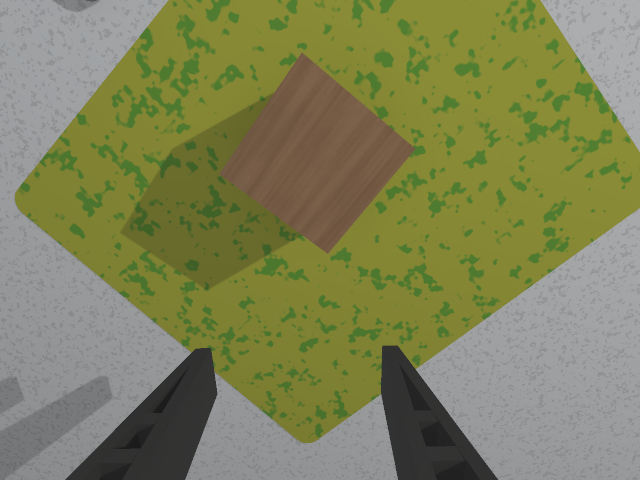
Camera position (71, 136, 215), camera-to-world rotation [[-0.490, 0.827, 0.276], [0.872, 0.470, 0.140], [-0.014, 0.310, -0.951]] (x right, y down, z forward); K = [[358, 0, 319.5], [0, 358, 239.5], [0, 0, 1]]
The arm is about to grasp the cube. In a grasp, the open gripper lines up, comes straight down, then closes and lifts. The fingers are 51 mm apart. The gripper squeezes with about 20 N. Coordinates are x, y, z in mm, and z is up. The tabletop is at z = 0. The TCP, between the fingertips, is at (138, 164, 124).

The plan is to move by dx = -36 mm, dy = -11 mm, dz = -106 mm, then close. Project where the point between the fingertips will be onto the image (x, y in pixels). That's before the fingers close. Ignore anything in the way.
(324, 189)

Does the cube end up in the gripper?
No.

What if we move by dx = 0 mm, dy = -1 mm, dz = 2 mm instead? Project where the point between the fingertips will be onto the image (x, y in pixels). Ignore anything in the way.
(295, 373)

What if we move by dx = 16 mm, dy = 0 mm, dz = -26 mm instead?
(282, 356)

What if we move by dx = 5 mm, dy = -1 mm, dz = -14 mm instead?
(289, 354)

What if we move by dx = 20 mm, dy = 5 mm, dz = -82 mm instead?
(299, 301)
